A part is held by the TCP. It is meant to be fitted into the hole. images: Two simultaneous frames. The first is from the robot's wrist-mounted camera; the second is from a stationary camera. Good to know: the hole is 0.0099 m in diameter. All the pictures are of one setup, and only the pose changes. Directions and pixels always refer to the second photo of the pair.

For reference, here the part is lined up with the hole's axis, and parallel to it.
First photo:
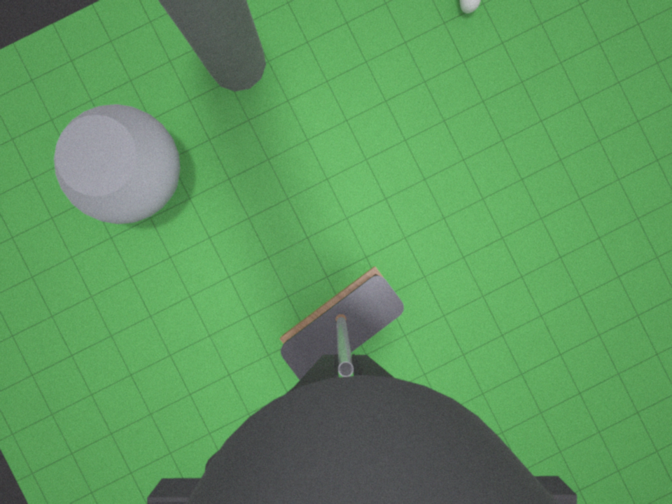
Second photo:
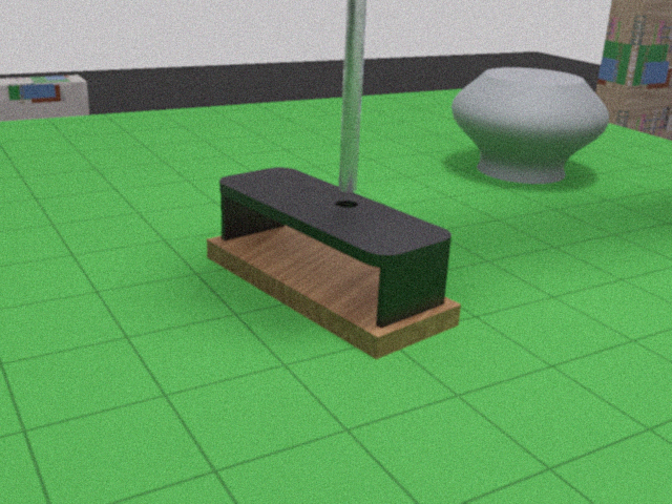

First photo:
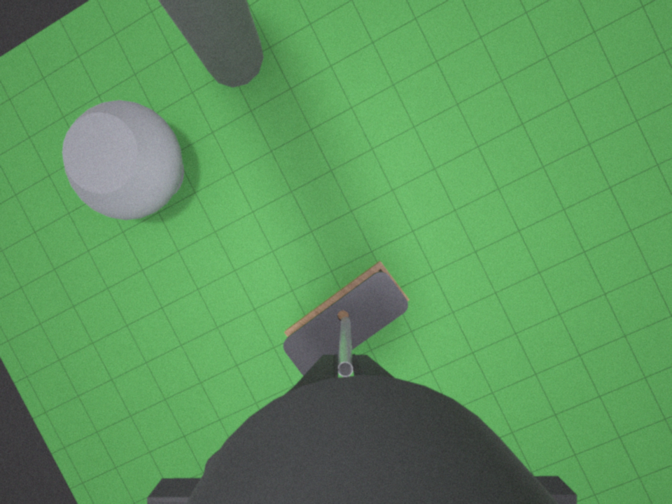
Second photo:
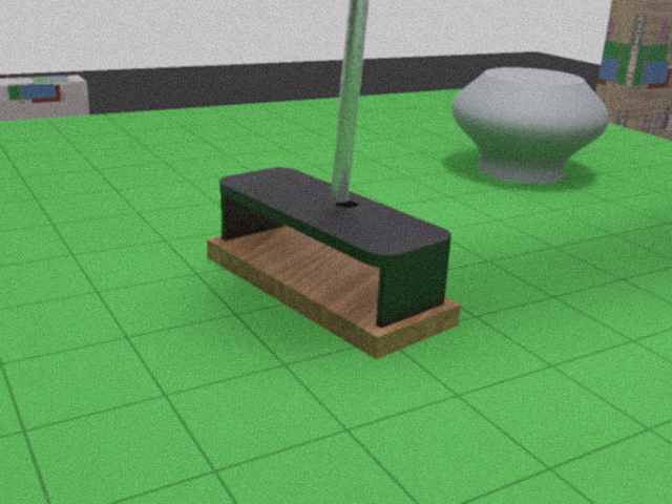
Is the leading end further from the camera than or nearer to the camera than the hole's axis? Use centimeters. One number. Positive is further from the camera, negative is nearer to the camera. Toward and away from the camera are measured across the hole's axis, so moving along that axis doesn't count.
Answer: -0.3

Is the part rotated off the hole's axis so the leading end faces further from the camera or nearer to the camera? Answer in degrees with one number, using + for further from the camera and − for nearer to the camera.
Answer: 2

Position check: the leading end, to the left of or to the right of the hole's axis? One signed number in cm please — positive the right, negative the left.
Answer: -0.3
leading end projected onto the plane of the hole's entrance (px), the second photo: [338, 205]
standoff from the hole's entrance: 0.3 cm

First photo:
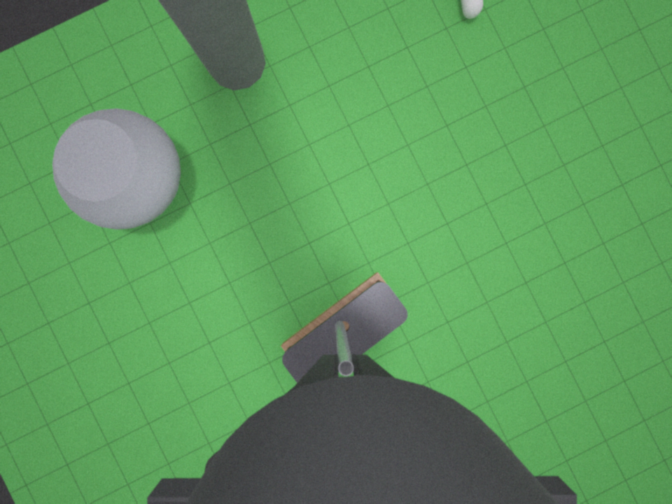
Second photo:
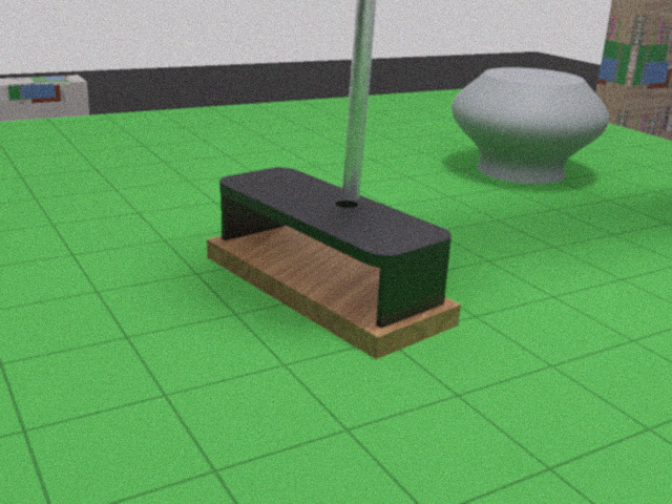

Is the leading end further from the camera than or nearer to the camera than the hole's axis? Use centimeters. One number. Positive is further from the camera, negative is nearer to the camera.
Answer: 0.4

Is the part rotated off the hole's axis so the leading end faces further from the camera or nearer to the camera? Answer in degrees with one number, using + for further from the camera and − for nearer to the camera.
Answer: 0

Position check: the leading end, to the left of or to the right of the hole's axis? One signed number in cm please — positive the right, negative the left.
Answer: 0.2
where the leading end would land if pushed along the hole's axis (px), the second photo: [350, 201]
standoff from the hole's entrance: 0.2 cm
